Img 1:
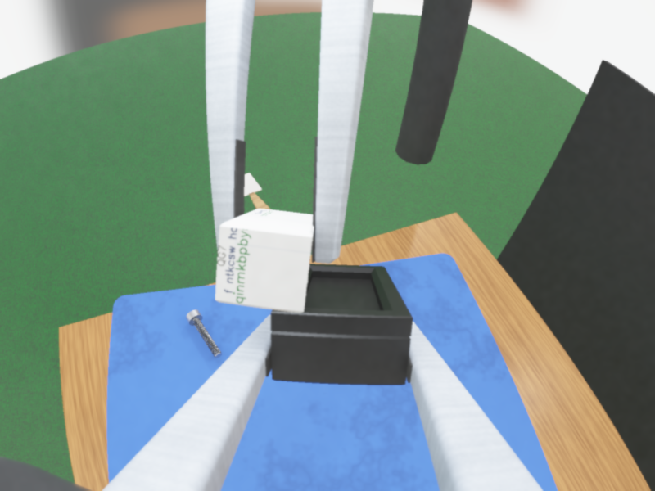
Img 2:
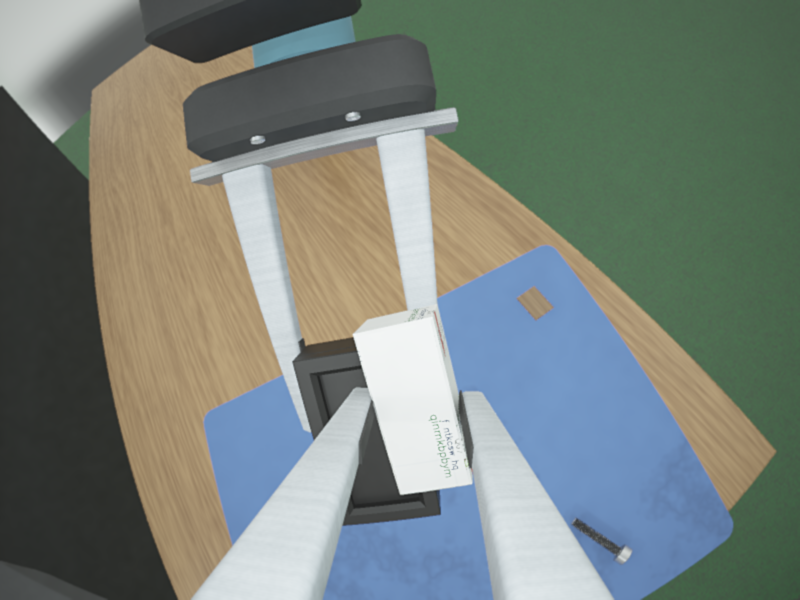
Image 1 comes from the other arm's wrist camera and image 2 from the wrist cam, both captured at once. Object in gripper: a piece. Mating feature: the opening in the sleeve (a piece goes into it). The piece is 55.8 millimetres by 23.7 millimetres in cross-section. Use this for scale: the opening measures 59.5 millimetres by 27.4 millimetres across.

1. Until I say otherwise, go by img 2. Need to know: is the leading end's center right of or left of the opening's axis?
Right

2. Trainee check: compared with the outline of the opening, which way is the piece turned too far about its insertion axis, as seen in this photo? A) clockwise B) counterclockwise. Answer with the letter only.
B

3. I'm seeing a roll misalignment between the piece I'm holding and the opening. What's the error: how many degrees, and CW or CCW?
3.4° CCW

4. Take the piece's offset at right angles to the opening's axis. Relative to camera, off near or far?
Near

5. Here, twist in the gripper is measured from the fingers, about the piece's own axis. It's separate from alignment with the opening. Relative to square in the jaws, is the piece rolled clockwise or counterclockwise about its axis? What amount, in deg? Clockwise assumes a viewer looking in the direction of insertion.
Counterclockwise, 15.7°

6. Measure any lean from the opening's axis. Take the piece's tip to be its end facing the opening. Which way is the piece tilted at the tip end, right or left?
Right

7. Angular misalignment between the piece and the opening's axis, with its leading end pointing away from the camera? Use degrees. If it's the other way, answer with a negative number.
-1.1
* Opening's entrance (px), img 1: [341, 283]
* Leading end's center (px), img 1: [271, 281]
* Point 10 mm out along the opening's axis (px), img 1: [342, 258]
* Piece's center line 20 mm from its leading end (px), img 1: [277, 222]
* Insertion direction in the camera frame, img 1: [-0.03, 0.99, 0.15]
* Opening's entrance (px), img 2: [369, 445]
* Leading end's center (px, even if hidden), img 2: [422, 389]
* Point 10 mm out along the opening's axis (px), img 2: [366, 458]
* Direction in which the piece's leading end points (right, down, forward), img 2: [0.15, -0.17, 0.97]
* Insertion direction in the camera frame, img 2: [0.05, -0.17, 0.98]
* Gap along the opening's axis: 5.2 mm
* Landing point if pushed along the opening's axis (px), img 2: [422, 384]
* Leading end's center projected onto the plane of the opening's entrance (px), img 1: [271, 295]
